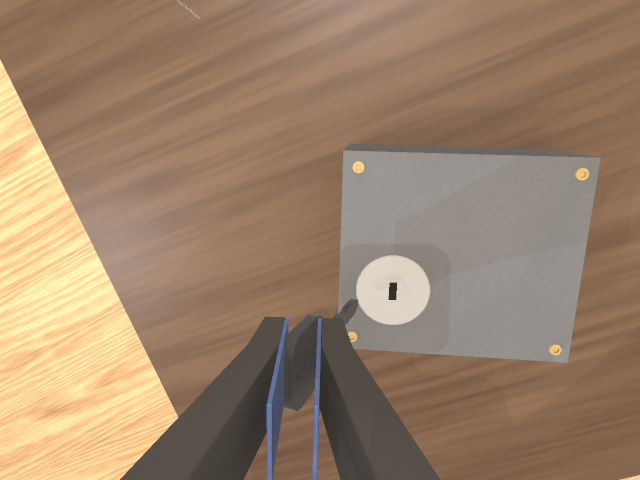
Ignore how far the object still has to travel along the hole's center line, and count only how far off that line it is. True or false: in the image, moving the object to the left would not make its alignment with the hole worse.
False
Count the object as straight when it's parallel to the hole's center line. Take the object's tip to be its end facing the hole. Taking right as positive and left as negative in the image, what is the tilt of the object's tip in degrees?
16.3°
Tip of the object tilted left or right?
Right
